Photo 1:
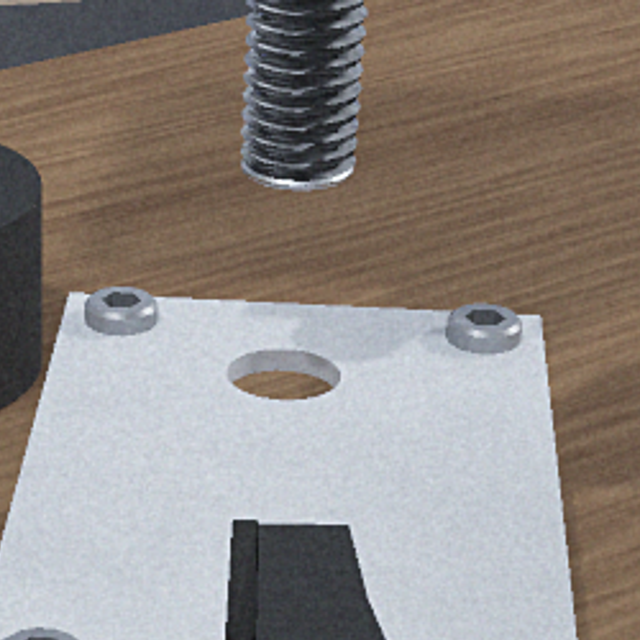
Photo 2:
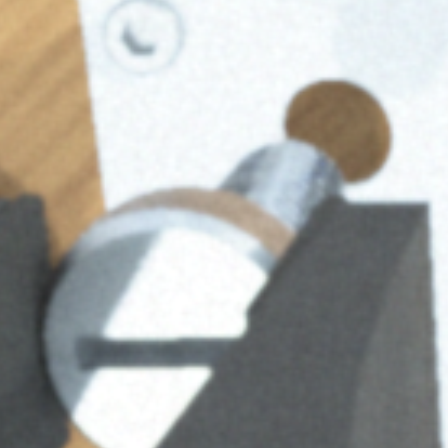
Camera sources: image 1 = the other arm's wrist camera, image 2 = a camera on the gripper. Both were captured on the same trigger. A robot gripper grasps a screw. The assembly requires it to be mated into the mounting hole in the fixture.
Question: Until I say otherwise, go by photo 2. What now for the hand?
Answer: It's lined up and straight, so push it straight in.
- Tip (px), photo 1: (297, 169)
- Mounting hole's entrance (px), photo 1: (283, 374)
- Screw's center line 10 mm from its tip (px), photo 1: (304, 55)
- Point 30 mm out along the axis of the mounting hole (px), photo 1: (303, 46)
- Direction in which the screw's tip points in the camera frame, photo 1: [0.01, 0.82, 0.57]
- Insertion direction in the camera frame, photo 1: [0.01, 0.82, 0.57]
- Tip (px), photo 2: (289, 198)
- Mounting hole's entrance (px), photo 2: (335, 135)
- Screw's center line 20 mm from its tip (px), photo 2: (228, 279)
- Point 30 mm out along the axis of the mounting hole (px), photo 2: (256, 240)
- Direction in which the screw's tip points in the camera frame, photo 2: [0.10, -0.37, 0.93]
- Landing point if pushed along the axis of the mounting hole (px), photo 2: (337, 134)
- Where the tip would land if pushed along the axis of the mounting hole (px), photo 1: (284, 373)
